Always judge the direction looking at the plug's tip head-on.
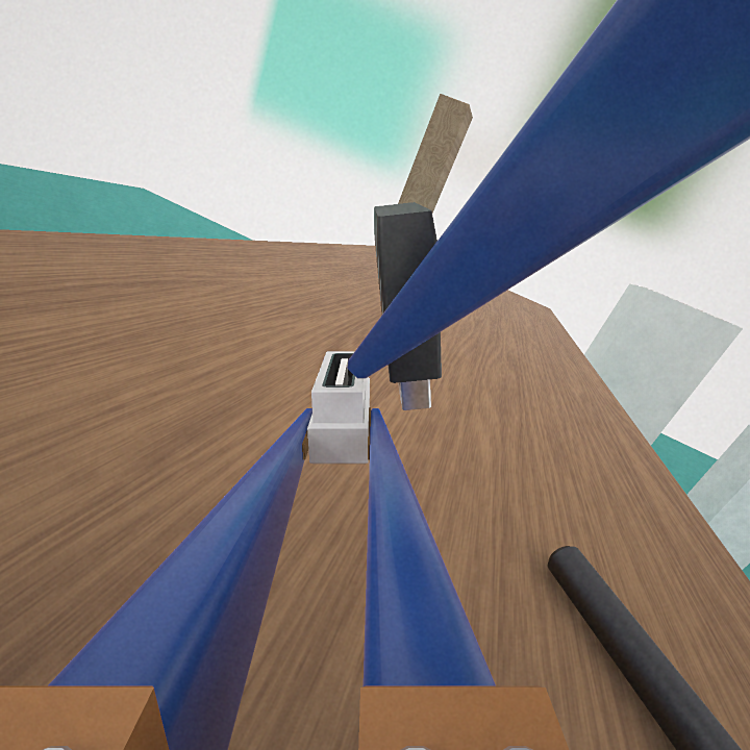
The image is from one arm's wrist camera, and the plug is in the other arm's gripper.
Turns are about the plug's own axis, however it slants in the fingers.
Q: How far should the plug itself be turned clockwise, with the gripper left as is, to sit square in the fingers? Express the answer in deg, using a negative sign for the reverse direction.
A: -22.2
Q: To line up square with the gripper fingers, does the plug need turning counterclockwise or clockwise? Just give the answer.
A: Counterclockwise
